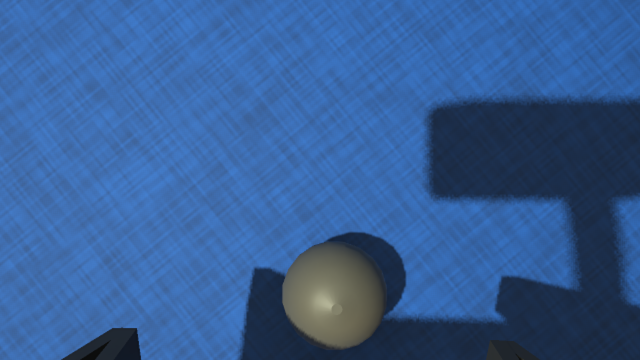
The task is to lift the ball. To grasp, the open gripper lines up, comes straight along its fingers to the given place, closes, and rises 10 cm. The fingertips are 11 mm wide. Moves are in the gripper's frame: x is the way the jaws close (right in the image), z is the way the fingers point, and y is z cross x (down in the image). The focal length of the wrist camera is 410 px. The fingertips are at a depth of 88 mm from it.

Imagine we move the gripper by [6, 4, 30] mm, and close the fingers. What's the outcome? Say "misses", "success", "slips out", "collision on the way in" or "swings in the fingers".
success
